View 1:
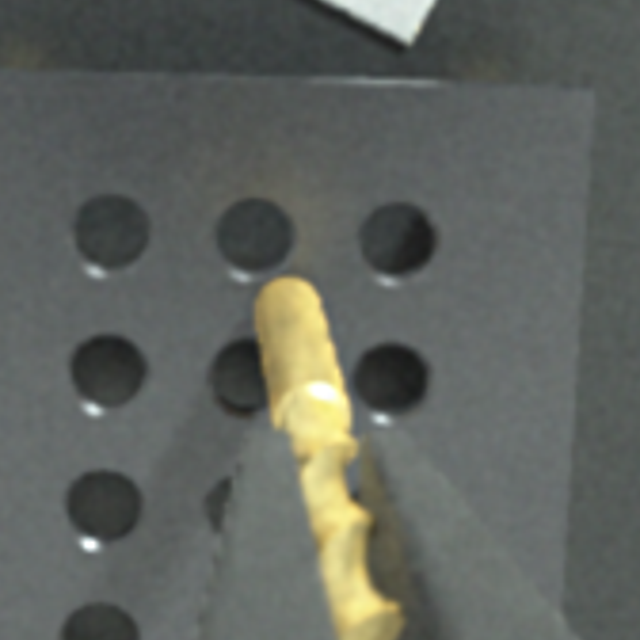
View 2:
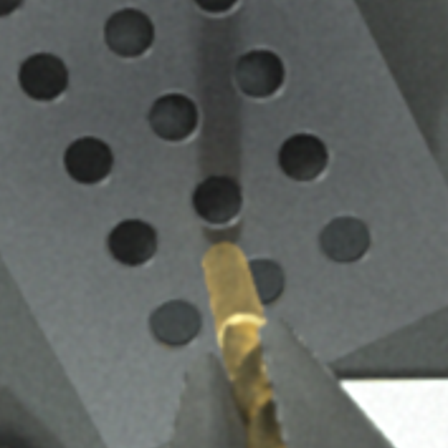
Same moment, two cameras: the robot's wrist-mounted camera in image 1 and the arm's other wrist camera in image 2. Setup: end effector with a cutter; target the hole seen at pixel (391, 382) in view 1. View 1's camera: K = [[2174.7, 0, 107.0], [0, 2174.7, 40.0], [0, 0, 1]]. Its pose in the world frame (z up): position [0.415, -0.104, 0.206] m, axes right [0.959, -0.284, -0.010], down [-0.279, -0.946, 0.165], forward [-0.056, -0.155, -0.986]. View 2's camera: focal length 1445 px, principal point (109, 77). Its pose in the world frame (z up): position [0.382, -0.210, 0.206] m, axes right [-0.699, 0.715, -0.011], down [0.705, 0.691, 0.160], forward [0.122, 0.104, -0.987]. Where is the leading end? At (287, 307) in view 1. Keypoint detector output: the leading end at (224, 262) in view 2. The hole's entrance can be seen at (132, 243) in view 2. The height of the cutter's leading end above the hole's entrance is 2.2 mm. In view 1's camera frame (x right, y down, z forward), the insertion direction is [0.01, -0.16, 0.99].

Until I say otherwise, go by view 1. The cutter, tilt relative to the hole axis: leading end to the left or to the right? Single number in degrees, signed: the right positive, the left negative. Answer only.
+0.4
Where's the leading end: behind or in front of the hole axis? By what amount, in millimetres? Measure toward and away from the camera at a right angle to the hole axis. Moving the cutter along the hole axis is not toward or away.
in front, 10.3 mm
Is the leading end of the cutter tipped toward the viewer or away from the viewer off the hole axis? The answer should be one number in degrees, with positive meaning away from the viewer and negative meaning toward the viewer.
+0.3
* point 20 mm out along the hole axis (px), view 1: (421, 461)
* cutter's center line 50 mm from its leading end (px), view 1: (334, 521)
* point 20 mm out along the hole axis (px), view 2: (133, 288)
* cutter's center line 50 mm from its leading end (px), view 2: (262, 405)
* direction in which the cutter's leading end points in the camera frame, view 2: [0.00, -0.16, 0.99]
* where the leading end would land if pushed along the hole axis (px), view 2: (222, 257)
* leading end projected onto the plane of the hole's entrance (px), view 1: (285, 300)
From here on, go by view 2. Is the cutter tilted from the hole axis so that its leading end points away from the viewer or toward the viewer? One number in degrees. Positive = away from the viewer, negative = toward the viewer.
0.0
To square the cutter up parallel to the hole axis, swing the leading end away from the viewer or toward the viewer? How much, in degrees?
0.0°
